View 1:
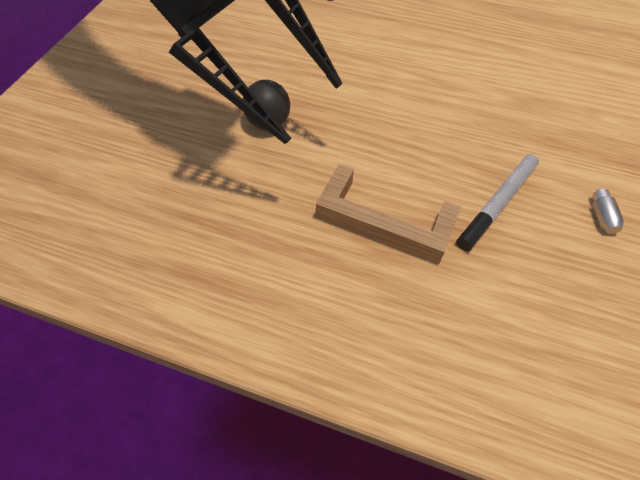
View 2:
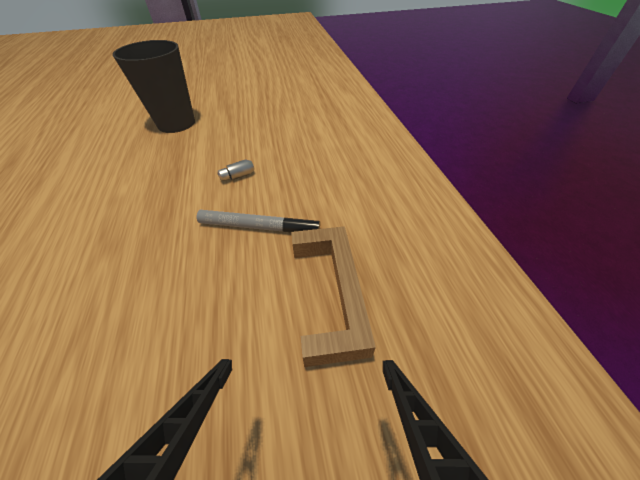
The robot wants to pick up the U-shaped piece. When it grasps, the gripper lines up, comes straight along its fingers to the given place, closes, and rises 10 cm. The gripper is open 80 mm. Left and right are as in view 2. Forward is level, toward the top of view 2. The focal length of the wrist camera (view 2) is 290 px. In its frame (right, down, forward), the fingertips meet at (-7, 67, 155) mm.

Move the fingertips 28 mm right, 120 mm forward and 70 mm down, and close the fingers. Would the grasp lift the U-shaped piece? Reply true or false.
true
